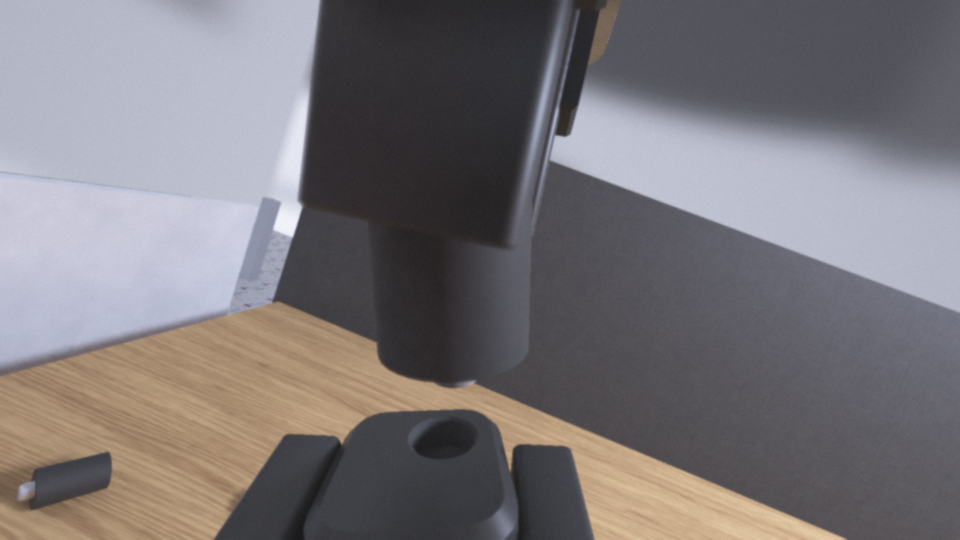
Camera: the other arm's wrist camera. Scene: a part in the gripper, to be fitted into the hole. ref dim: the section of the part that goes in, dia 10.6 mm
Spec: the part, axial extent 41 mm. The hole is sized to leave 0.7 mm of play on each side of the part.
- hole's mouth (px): (443, 435)
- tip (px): (454, 375)
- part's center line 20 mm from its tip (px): (452, 267)
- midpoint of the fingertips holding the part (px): (458, 228)
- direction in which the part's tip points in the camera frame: [0.01, 0.98, 0.22]
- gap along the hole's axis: 12.0 mm
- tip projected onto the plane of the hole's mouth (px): (454, 436)
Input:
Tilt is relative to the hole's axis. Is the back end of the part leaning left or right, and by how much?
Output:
Left, 2°
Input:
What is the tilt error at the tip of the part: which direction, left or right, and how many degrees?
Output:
Right, 2°
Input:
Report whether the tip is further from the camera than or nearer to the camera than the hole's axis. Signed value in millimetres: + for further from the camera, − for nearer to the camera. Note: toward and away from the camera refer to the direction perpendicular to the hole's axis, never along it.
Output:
-0.4
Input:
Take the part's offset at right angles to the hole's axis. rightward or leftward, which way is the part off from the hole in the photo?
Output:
rightward
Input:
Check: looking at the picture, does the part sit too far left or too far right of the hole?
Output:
Too far right
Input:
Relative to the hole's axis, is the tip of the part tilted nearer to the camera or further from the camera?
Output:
further
